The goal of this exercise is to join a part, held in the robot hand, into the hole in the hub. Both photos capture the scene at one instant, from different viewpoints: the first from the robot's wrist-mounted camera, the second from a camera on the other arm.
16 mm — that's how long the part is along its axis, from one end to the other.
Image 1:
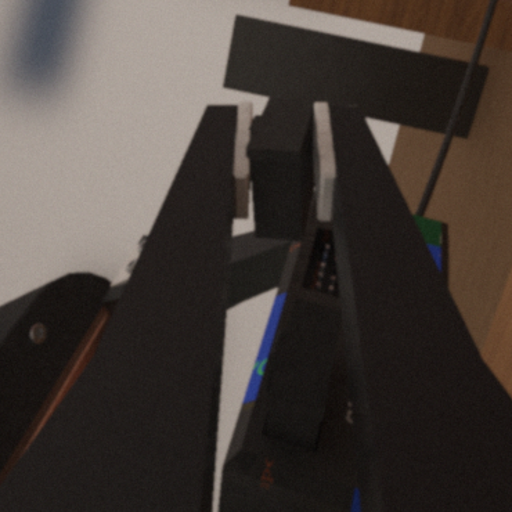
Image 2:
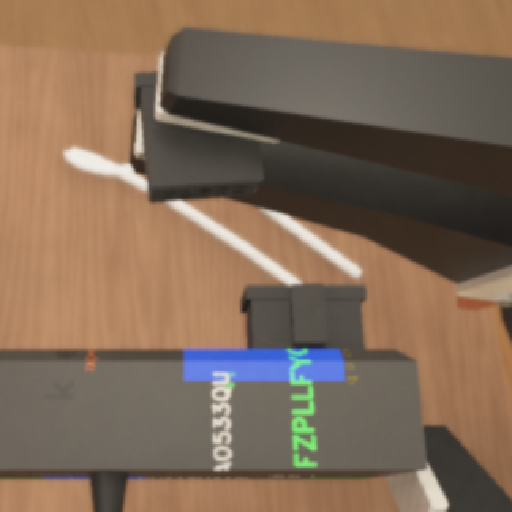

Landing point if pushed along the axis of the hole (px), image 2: [207, 346]
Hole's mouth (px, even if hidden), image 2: [111, 359]
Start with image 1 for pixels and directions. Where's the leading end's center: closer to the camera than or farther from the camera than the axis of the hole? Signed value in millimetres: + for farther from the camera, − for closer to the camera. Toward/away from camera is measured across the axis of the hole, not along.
-12.6
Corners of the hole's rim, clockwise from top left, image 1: [317, 226], [356, 236], [344, 299], [301, 287]
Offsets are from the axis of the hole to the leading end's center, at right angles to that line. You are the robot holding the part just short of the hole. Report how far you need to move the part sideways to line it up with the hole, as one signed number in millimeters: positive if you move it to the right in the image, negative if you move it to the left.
+9.1 mm
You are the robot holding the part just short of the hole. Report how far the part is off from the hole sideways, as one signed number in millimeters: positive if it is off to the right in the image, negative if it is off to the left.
-9.1 mm
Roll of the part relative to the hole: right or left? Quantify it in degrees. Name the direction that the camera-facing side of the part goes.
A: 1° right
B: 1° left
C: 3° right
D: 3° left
C
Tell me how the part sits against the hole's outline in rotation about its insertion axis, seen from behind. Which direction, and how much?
Counterclockwise, 3 degrees
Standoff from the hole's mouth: 22.2 mm
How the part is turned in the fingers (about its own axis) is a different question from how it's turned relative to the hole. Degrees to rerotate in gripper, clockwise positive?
-11°
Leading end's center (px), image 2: [204, 192]
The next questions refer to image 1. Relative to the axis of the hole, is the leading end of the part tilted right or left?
Right
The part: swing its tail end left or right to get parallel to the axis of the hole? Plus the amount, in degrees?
9° right
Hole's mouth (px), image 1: [330, 260]
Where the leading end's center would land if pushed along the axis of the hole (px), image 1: [274, 303]
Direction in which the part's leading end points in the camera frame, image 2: [0.09, 0.99, -0.09]
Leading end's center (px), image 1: [287, 210]
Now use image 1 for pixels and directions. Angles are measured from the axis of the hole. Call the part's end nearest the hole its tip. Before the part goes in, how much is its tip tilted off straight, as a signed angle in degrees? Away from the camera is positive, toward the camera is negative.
-6°
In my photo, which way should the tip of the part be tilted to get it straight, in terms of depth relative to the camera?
Away from the camera
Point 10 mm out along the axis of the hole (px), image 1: [337, 222]
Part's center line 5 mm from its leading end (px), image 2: [201, 158]
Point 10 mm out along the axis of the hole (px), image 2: [112, 292]
